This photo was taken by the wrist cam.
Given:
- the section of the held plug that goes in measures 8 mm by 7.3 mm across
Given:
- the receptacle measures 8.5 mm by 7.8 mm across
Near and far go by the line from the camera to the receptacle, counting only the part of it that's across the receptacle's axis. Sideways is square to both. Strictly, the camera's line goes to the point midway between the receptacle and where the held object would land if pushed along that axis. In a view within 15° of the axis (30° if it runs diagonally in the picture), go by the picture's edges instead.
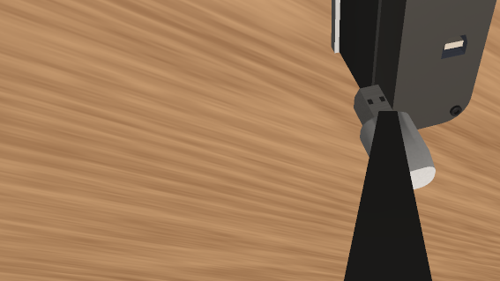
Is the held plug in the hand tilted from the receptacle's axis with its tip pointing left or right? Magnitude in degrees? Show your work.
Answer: Tip at [367, 95]
30 mm back along its center line: [411, 177]
If it were straight, that would be at [412, 174]
The difference has a component of 2.8 px left
At about 4.0 px/mm, that's 2.8 / 4.0 = 0.7 mm
Its rear end leans asin(0.7 / 30) = 1° that way, so its tip points right
So: right, 1 degree
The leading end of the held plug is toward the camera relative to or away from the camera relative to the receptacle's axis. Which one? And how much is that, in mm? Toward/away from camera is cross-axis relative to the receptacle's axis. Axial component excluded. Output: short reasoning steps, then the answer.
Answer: Tip at [367, 95], receptacle at [455, 46]
Gap along the axis ≈ 12.1 mm
Pushed straight in, it lands at [352, 68]
Its miss has a component of 40.5 px toward the camera
Scale that way ≈ 2.31 px/mm
Offset = 40.5 / 2.31 = 17.5 mm
So: toward, 17.5 mm
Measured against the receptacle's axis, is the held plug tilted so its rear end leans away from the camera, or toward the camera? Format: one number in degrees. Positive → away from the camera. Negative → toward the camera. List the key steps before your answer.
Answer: Tip at [367, 95]
30 mm back along its center line: [411, 177]
If it were straight, that would be at [412, 174]
The difference has a component of 2.9 px away from the camera
At about 2.23 px/mm, that's 2.9 / 2.23 = 1.3 mm
Its rear end leans asin(1.3 / 30) = 2° that way, so its tip points toward the camera
So: 2
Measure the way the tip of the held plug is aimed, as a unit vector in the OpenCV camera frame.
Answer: [-0.39, -0.74, 0.54]
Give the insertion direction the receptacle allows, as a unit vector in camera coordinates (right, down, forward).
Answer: [-0.39, -0.71, 0.58]
